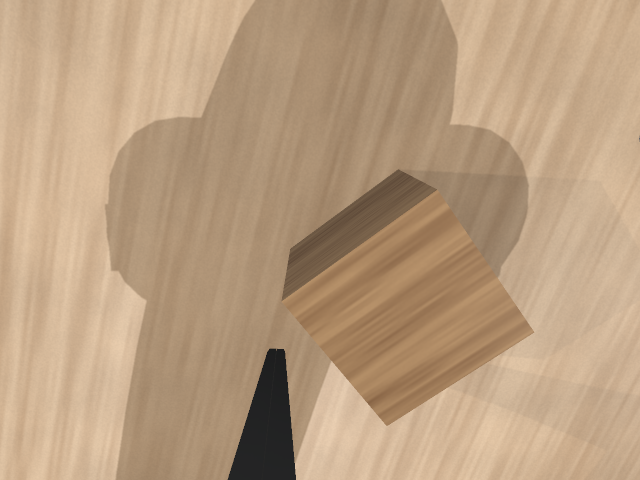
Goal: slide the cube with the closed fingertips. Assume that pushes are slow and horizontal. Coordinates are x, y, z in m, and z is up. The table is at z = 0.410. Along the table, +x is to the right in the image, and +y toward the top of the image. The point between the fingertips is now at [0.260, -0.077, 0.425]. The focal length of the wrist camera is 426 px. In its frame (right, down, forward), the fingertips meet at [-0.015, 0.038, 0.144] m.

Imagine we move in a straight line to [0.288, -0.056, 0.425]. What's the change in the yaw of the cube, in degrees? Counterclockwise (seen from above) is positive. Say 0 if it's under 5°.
0

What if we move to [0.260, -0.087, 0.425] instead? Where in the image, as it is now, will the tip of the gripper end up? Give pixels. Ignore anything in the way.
[278, 377]

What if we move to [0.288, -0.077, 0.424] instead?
[359, 349]
